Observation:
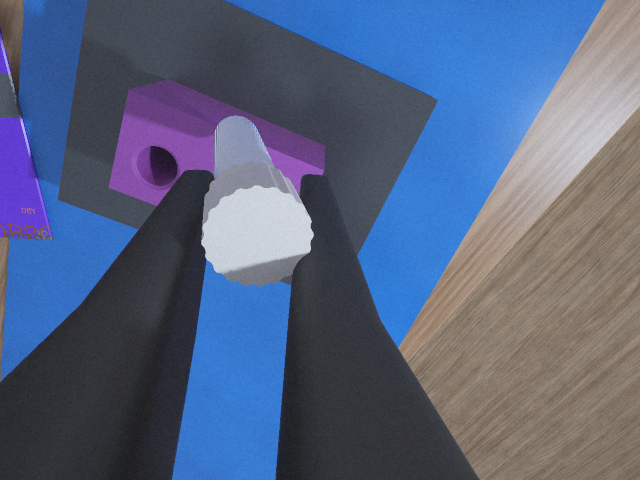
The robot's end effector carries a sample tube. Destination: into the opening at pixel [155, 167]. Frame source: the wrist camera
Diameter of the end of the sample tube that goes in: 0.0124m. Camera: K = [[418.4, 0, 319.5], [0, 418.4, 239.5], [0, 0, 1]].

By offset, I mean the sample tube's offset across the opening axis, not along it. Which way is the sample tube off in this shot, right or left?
It's off to the right.

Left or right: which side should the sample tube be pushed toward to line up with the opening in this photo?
left

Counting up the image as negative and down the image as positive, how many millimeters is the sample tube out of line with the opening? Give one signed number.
-12 mm

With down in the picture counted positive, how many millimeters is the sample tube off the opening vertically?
-12 mm

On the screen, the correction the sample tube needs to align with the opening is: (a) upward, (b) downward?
(b) downward

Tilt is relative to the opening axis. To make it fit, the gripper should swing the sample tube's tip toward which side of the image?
Right

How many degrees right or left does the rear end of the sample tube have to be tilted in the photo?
14° left.

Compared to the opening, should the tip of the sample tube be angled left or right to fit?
Right.
